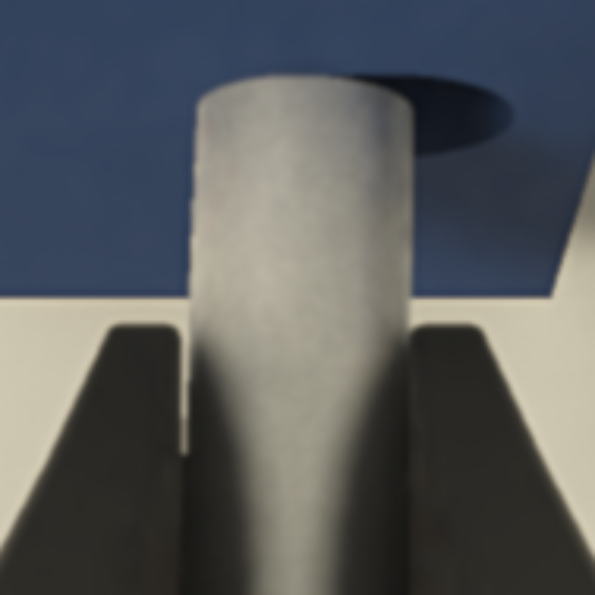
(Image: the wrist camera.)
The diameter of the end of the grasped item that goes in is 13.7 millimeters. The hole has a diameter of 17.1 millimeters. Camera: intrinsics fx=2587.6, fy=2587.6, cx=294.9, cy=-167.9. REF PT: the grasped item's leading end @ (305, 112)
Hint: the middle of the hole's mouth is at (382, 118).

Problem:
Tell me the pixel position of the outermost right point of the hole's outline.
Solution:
(514, 117)
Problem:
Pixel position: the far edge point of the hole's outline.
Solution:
(381, 158)
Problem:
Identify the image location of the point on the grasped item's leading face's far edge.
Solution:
(307, 146)
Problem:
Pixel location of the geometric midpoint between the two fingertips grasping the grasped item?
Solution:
(295, 453)
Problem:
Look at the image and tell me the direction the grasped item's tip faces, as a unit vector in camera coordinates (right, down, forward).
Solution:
[0.03, -0.91, 0.42]
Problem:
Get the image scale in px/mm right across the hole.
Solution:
15.5
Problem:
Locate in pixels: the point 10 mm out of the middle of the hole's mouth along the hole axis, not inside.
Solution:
(384, 269)
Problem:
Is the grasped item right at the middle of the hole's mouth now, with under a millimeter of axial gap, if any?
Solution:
Yes
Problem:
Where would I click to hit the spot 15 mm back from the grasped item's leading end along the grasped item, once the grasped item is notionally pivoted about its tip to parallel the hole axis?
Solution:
(305, 345)
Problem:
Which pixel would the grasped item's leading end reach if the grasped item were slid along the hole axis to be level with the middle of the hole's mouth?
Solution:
(305, 107)
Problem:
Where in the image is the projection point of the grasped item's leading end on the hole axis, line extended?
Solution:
(382, 122)
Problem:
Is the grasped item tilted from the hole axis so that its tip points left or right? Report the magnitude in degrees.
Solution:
1 degree right
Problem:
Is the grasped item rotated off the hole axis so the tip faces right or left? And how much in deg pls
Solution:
1 degree right
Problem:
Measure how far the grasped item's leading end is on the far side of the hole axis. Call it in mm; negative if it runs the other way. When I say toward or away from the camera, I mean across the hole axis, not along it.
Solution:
-2.1
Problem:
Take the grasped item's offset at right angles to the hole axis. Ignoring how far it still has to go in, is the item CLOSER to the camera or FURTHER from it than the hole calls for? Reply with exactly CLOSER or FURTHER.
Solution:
CLOSER
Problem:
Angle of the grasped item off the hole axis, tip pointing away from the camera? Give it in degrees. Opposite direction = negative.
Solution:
0
